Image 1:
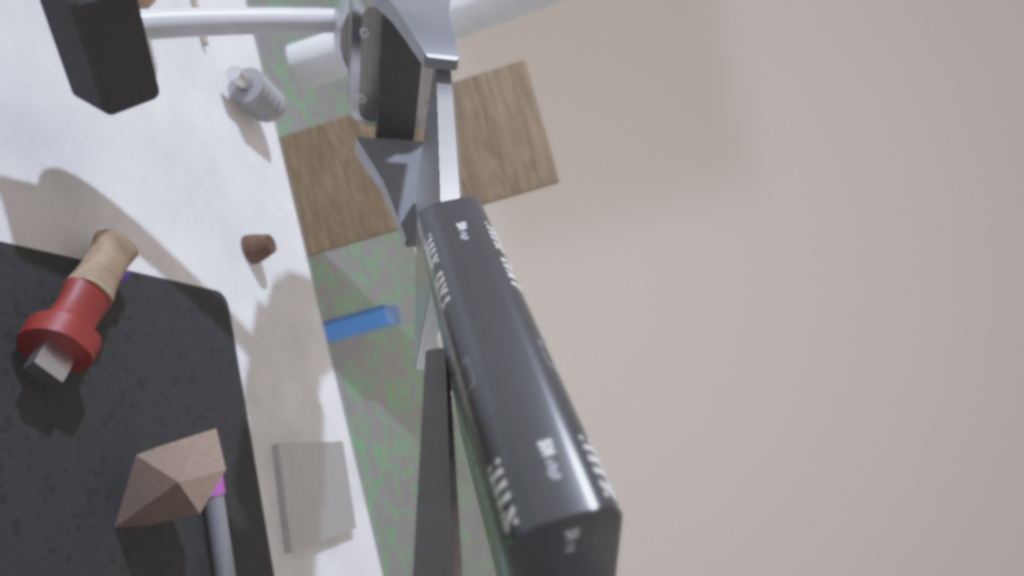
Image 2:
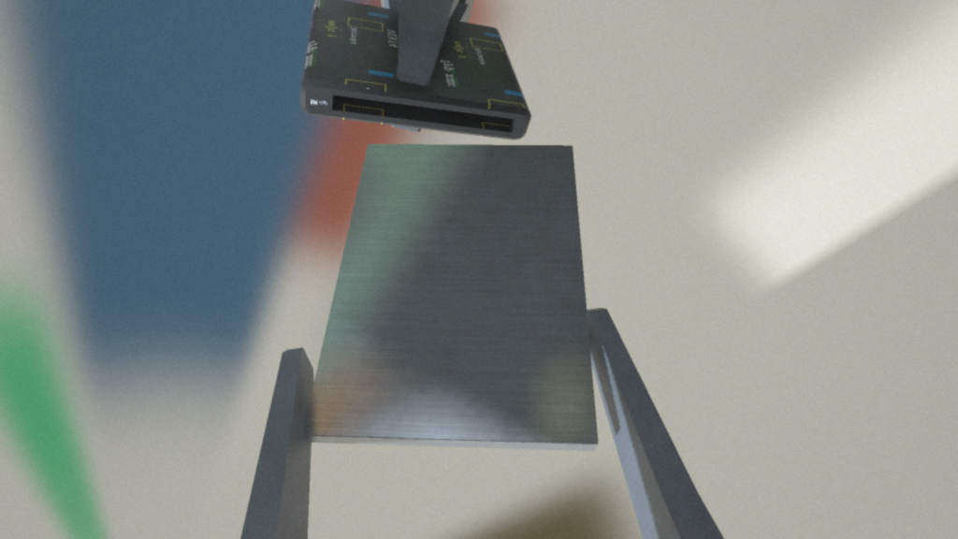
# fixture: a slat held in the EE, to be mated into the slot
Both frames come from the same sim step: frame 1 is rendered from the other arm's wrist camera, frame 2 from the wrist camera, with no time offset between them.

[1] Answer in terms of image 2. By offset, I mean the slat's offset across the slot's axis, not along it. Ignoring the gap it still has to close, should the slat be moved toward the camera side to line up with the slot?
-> No
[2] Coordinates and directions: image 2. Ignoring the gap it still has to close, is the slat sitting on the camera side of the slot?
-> Yes
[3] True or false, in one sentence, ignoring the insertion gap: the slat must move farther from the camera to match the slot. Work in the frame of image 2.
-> True, it must move farther from the camera.
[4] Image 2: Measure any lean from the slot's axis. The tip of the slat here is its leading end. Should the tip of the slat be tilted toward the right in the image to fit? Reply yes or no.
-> no
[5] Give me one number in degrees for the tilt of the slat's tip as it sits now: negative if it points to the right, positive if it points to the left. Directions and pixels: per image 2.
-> -11°
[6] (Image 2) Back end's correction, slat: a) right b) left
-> a
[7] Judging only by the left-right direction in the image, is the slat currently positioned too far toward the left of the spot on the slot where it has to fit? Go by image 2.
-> No
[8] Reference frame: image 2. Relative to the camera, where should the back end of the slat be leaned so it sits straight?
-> Toward the camera
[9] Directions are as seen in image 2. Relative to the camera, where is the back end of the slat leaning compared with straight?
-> Away from the camera
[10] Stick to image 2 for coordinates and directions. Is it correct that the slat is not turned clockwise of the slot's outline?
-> Yes
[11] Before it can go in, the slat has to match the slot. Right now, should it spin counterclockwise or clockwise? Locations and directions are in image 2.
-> clockwise
